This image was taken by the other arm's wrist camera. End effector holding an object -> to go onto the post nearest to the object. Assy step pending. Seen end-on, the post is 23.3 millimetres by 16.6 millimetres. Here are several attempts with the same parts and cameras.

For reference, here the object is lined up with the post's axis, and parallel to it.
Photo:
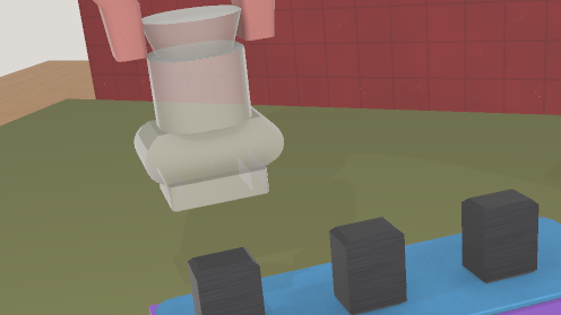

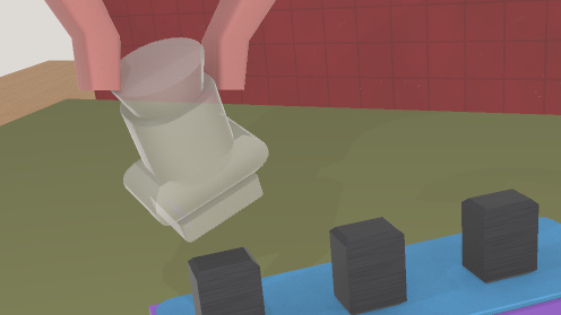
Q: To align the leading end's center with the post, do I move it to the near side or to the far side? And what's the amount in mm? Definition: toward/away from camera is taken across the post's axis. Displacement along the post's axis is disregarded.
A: near side, 14.7 mm

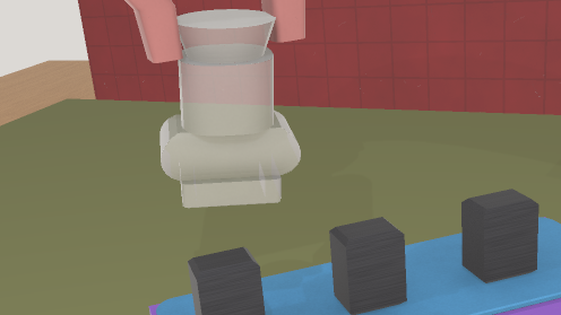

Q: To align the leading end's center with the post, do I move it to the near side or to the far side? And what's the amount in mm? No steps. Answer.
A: near side, 4.7 mm

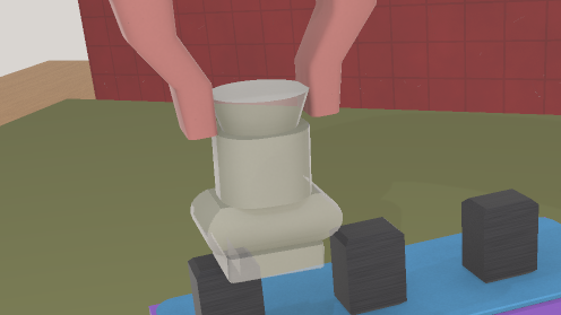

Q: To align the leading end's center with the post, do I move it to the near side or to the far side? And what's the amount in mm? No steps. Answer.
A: far side, 7.0 mm

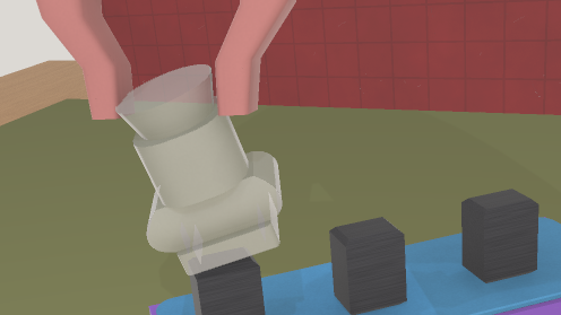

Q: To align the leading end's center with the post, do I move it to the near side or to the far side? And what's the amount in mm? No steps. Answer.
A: far side, 5.5 mm

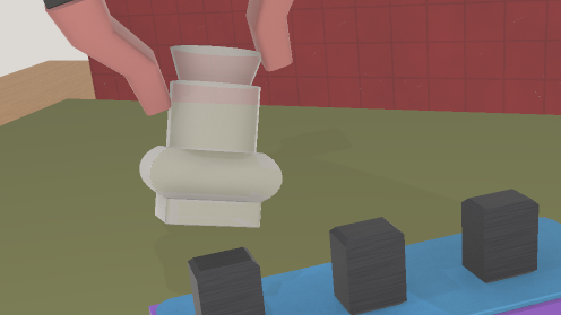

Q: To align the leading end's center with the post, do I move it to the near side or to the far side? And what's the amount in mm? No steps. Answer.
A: near side, 5.0 mm

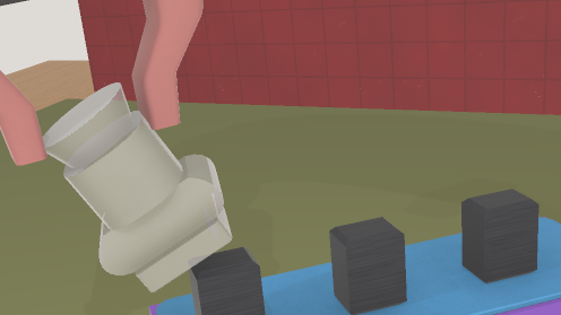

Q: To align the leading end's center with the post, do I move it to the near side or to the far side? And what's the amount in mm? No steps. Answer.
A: far side, 6.2 mm

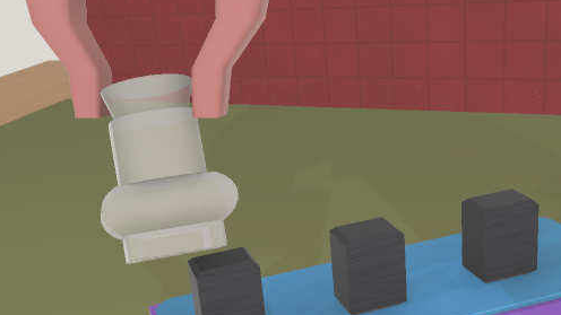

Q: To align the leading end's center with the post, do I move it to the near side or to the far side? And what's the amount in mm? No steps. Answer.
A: far side, 5.3 mm
